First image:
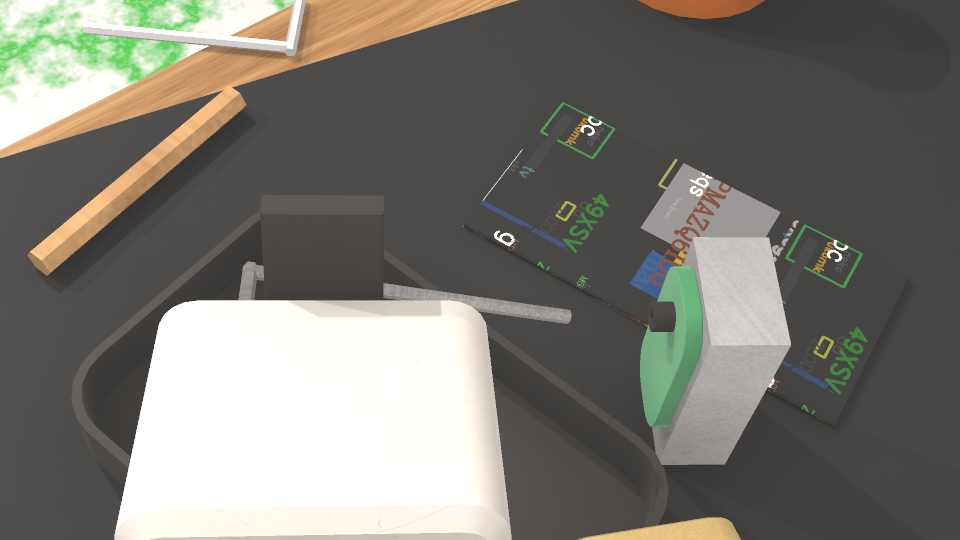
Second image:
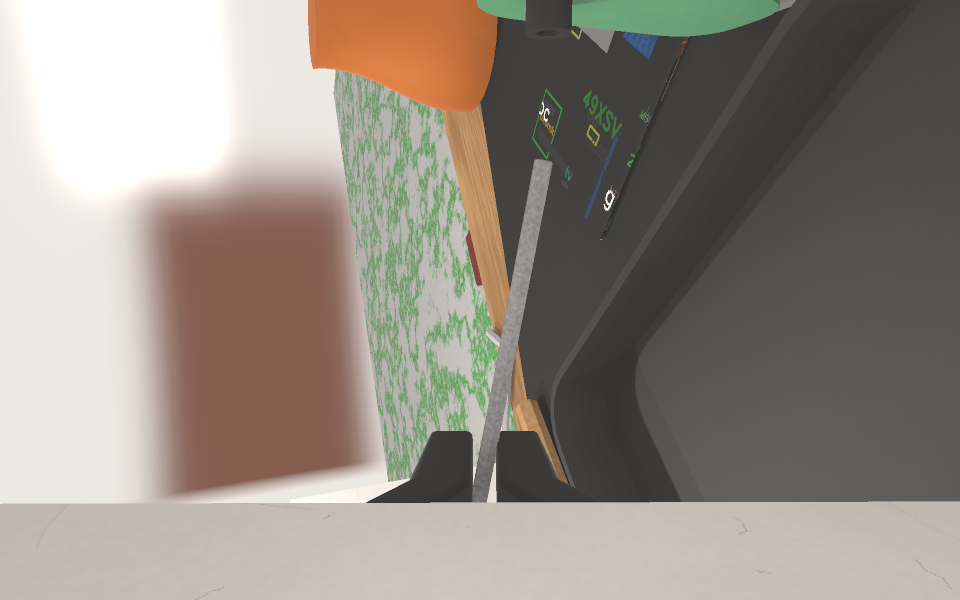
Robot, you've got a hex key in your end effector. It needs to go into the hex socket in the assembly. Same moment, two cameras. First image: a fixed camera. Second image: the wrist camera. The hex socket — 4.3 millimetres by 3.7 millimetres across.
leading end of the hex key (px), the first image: (569, 317)
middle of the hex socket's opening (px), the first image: (651, 316)
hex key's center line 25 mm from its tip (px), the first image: (471, 303)
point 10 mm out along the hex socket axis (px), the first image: (611, 316)
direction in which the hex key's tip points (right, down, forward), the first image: [0.97, 0.14, 0.19]
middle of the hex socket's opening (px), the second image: (548, 33)
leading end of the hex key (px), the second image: (543, 160)
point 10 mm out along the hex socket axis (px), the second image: (547, 96)
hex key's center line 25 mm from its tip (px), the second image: (516, 300)
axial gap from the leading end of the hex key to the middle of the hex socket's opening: 21 mm
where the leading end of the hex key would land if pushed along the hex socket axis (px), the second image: (545, 32)
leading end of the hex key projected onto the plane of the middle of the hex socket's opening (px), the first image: (652, 317)
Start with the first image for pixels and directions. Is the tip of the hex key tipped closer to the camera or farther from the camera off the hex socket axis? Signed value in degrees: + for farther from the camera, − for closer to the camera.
6
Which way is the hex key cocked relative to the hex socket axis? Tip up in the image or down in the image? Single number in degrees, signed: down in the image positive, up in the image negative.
8
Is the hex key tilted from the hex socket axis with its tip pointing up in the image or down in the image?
down
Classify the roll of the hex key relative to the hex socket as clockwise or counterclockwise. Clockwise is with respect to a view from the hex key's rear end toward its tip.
counterclockwise
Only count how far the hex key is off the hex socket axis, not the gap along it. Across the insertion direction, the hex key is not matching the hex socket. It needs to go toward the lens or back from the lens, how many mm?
Back from the lens, 1 mm.
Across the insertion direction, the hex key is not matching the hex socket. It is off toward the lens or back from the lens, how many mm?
Toward the lens, 1 mm.
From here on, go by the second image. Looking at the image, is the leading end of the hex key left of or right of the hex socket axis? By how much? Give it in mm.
0 mm
